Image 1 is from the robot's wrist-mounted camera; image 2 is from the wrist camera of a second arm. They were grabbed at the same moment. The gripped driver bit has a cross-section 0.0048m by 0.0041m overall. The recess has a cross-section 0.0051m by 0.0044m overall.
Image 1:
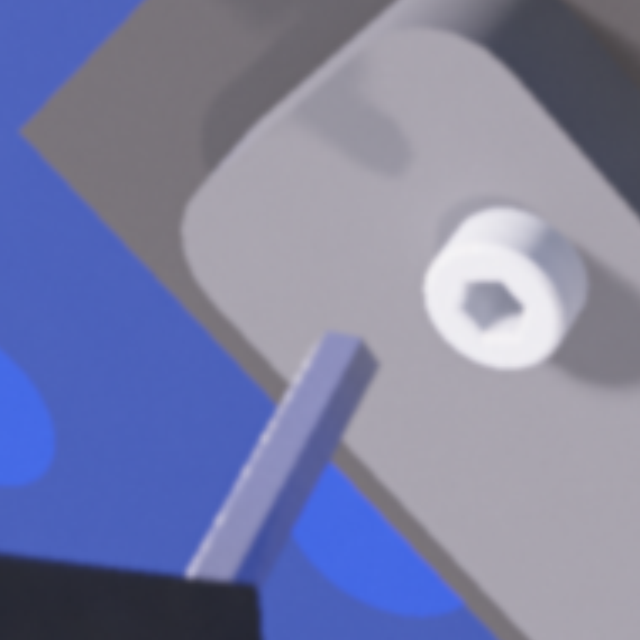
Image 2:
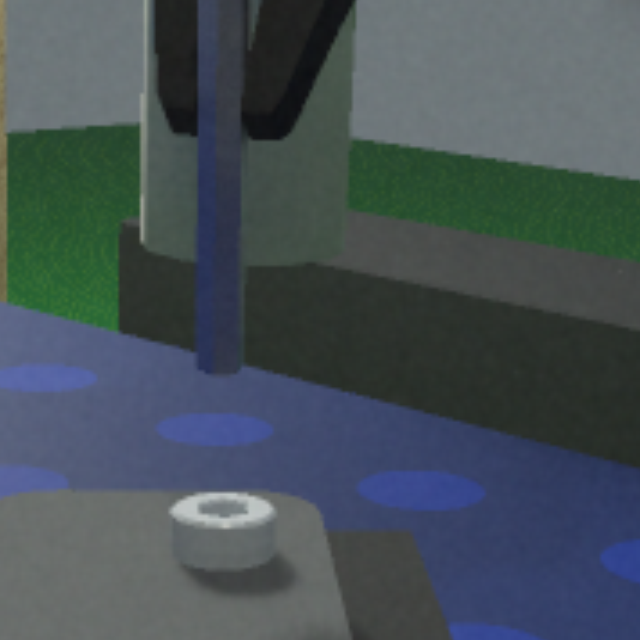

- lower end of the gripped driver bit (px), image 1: (347, 354)
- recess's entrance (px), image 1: (491, 310)
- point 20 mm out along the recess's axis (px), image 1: (360, 493)
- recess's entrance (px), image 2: (223, 507)
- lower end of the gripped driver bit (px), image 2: (220, 368)
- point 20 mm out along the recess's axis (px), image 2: (229, 302)
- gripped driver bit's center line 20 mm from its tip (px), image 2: (222, 168)
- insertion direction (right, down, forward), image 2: [-0.05, 0.97, 0.22]
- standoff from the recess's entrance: 0.0121 m
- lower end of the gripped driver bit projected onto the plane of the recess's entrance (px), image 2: (217, 488)
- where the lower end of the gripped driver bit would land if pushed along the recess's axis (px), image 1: (428, 248)
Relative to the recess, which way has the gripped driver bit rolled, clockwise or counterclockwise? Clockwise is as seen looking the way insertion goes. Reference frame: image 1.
clockwise
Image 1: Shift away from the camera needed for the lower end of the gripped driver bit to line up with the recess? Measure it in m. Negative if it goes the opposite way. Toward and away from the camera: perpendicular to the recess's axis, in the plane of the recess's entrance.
+0.0011
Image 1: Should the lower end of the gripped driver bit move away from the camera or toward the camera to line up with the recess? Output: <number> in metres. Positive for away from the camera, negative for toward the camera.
+0.0011
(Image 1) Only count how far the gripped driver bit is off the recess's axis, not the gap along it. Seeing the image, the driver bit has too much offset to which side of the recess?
The left
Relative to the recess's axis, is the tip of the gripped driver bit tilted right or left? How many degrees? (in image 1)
6.8° left
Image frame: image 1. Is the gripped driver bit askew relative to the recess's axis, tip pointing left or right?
left
